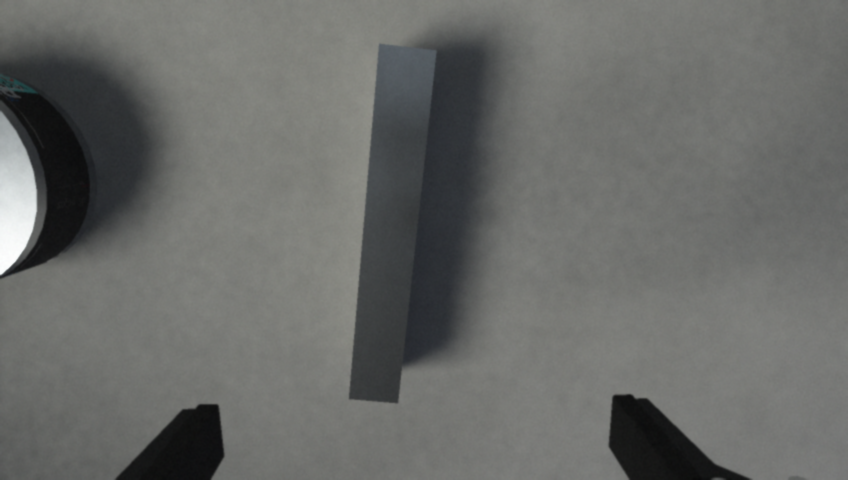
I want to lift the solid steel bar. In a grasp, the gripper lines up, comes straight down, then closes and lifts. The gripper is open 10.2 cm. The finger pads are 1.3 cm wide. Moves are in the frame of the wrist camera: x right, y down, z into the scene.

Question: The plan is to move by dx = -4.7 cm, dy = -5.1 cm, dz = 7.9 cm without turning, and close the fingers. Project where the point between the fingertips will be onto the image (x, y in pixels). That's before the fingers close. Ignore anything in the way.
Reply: [309, 233]

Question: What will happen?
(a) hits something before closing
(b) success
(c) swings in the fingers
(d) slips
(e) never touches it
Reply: b

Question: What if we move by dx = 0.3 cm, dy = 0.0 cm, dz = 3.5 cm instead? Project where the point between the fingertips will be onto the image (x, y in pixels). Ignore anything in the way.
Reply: [426, 386]

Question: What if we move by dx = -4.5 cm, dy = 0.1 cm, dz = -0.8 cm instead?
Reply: [237, 439]
